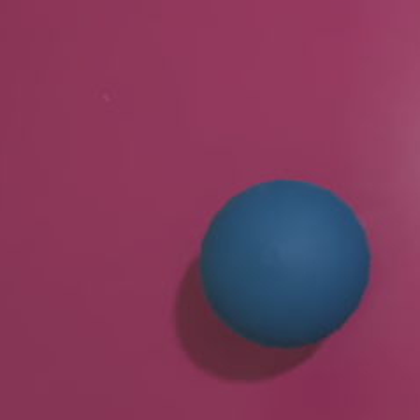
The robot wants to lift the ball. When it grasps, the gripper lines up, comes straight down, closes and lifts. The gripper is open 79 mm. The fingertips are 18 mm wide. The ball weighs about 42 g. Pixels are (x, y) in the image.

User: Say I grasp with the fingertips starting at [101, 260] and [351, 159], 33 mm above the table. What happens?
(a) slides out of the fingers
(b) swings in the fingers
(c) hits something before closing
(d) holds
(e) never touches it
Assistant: a
